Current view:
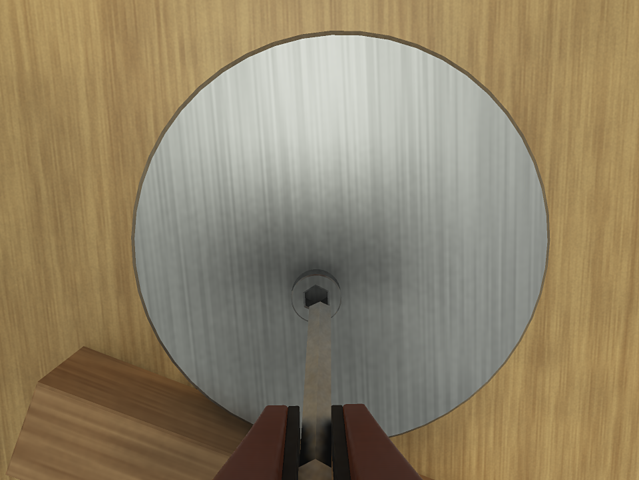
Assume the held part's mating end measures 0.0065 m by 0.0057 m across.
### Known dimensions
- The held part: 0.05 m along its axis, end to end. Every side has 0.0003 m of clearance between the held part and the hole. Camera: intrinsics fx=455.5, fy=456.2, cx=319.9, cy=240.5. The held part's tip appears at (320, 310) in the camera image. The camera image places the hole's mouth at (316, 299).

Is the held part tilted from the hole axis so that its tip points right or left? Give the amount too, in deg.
3° right
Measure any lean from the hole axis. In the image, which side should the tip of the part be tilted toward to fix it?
Left
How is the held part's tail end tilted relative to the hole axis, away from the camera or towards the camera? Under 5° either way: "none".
Away
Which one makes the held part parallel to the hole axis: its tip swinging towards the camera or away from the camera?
Away
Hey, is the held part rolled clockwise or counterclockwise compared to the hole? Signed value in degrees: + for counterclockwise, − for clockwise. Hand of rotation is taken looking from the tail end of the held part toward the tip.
-3
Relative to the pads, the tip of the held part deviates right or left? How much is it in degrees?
2° right
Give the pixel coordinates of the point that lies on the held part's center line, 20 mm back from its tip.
(318, 368)
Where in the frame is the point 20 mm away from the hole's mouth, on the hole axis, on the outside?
(316, 323)
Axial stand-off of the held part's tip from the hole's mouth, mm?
8 mm
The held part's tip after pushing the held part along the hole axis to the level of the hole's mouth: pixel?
(319, 302)
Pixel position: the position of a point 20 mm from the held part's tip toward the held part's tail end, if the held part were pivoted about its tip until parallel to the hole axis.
(321, 338)
